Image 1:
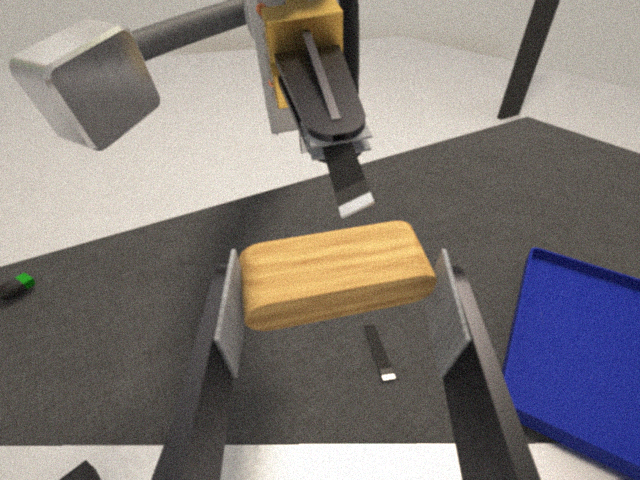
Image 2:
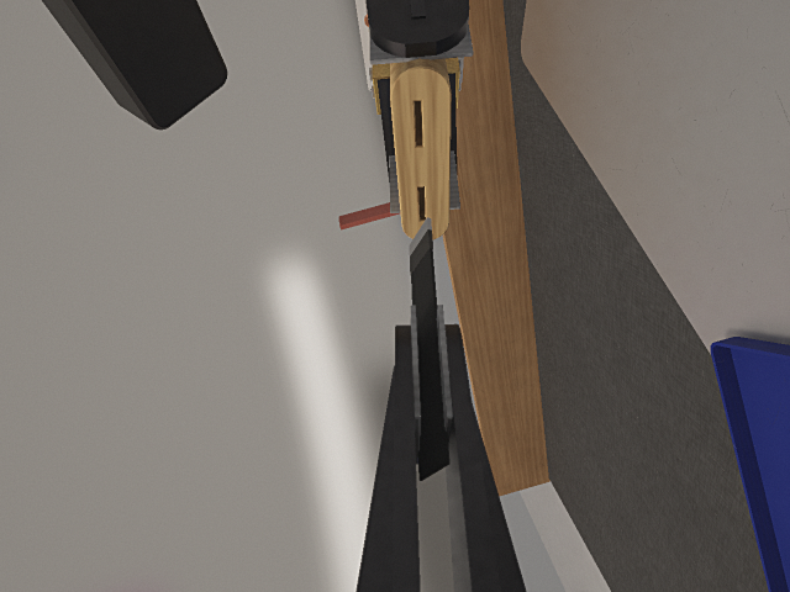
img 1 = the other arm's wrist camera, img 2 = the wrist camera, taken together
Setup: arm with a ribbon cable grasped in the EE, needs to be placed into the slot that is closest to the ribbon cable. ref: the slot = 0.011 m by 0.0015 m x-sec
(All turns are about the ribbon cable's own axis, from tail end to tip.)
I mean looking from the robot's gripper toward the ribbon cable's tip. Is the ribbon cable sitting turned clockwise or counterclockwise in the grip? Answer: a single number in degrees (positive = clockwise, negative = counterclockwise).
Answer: 24
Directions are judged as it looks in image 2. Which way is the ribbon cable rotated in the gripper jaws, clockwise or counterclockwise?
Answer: clockwise
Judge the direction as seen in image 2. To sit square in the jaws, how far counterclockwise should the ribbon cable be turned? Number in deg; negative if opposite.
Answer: 24
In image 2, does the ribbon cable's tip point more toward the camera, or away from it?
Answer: away
